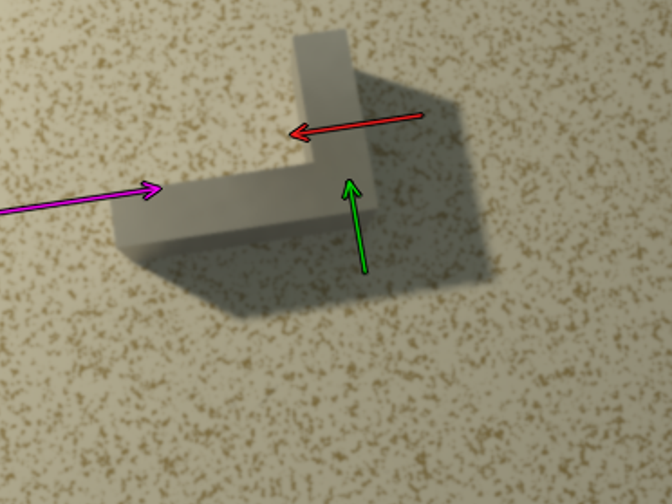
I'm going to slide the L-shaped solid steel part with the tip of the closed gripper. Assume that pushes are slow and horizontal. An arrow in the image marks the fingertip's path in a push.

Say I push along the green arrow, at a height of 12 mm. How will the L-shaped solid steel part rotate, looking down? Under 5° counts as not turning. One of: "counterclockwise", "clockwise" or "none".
counterclockwise
